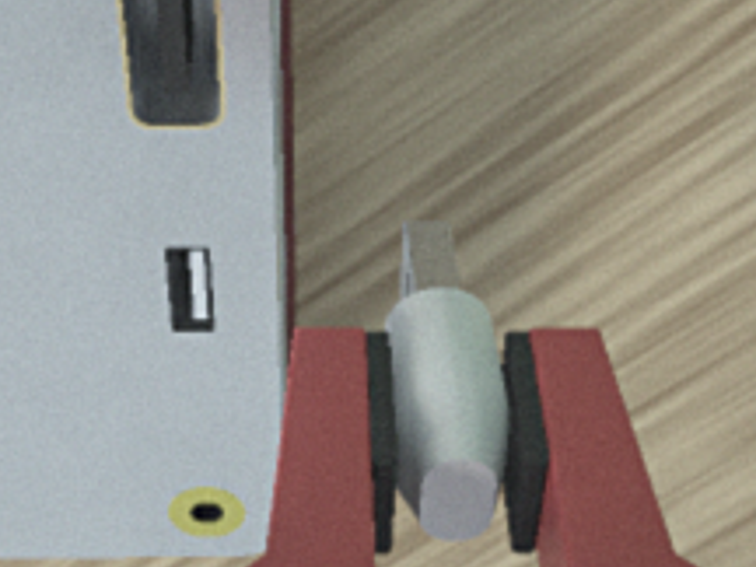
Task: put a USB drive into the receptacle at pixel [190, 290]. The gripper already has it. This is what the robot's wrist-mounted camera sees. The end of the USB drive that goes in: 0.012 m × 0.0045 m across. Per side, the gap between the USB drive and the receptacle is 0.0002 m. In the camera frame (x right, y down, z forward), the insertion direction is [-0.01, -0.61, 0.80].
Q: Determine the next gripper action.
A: Swing the USB drive's rear end 2.6 degrees away from the camera, pivoting on its leading end. Move the USB drive 24.0 mm left and 10.4 mm away from the camera. Then push it straight in.
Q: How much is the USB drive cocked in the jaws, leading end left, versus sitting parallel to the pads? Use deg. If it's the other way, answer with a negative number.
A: +1.4
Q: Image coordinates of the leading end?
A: (423, 267)
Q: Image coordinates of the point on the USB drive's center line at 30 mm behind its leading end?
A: (457, 497)
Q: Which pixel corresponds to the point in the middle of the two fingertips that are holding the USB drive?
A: (443, 376)
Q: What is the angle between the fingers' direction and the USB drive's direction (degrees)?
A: 4.6 degrees
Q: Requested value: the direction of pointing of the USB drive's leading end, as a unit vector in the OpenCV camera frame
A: [-0.02, -0.57, 0.82]
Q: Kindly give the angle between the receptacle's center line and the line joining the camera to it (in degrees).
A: 42.0 degrees
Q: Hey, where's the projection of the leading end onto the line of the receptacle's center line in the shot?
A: (185, 346)
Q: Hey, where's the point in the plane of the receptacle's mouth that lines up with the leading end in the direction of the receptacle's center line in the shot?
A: (417, 213)
